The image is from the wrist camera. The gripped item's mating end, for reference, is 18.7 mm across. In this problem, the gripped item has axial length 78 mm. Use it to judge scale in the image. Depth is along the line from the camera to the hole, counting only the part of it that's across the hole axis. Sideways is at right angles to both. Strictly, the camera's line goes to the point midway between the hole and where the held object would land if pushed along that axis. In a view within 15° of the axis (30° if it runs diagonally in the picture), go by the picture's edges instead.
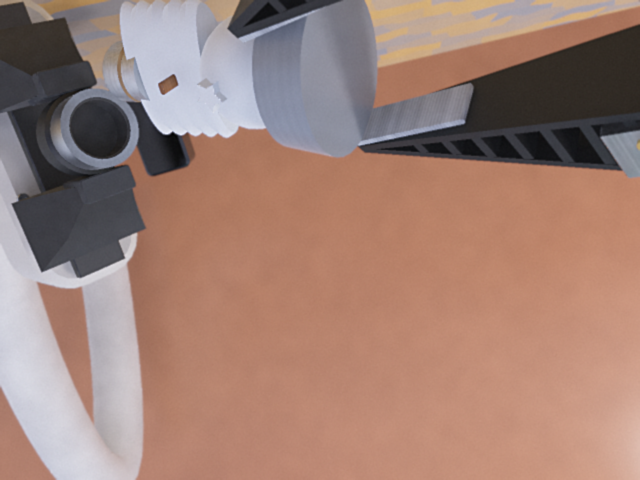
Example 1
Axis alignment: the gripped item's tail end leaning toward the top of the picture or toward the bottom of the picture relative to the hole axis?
down
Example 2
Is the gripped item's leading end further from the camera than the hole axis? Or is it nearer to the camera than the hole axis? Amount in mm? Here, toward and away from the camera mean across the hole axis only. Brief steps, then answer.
Tip at (123,71), hole at (100,128)
Gap along the axis ≈ 15.9 mm
Pushed straight in, it lands at (105,80)
Its miss has a component of 25.7 px further from the camera
Scale that way ≈ 2.82 px/mm
Offset = 25.7 / 2.82 = 9.1 mm
=> further, 9.1 mm
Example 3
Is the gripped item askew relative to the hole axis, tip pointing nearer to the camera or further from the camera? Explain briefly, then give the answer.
Tip at (123,71)
50 mm back along its center line: (255,70)
If it were straight, that would be at (198,34)
The difference has a component of 47.7 px further from the camera
At about 3.1 px/mm, that's 47.7 / 3.1 = 15.4 mm
Its tail end leans asin(15.4 / 50) = 18° that way, so its tip points nearer to the camera
=> nearer
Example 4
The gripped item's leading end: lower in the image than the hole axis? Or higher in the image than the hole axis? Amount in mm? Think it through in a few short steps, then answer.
Tip at (123,71), hole at (100,128)
Gap along the axis ≈ 15.9 mm
Pushed straight in, it lands at (105,80)
Its miss has a component of 42.5 px toward the top of the picture
Scale that way ≈ 3.13 px/mm
Offset = 42.5 / 3.13 = 13.6 mm
=> higher, 13.6 mm
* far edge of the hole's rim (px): (125,117)
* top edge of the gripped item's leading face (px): (116,42)
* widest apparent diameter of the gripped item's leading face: 58 px
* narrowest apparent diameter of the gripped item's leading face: 41 px
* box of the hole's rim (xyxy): [71, 99, 128, 156]
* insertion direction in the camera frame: [-0.62, -0.02, 0.78]
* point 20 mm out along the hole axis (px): (123,120)
